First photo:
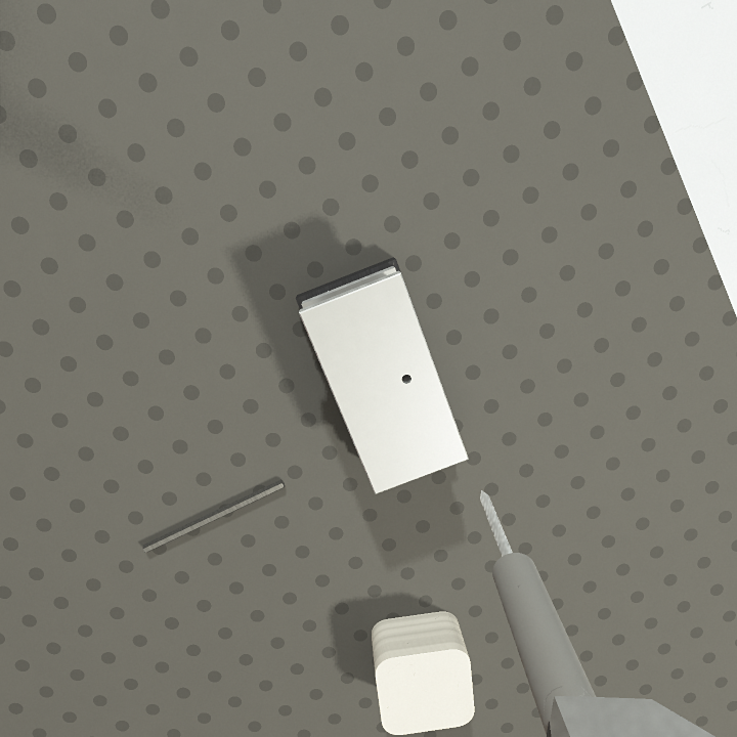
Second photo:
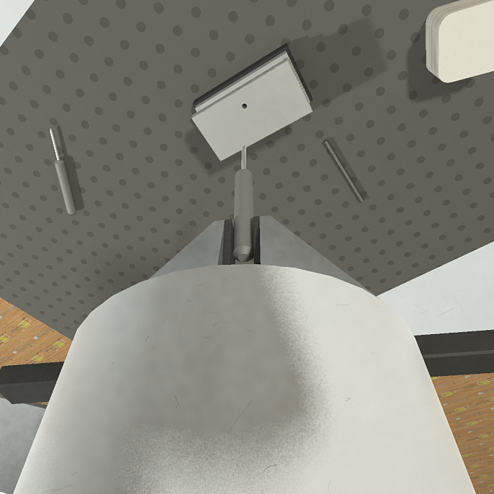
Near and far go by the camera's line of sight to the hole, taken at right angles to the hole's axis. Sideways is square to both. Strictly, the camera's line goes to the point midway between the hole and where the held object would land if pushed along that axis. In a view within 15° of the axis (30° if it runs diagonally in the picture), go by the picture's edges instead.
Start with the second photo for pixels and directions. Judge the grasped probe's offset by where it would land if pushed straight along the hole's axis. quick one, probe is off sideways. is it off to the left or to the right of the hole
to the right

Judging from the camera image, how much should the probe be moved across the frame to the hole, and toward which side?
2 mm toward the left

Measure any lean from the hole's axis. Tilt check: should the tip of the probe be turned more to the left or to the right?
right

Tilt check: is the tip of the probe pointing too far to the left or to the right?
left

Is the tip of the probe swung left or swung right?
It's swung left.

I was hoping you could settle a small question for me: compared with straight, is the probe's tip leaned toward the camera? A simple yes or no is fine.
Yes

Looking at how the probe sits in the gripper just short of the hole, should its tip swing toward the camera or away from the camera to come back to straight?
Its tip should swing 3° away from the camera.

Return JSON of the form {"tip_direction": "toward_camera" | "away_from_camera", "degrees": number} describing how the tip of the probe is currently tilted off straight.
{"tip_direction": "toward_camera", "degrees": 3}

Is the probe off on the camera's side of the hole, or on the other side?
the camera's side

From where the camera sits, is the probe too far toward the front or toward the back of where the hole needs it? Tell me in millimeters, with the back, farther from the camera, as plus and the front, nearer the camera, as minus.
-7 mm

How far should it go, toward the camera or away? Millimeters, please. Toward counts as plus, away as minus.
-7 mm
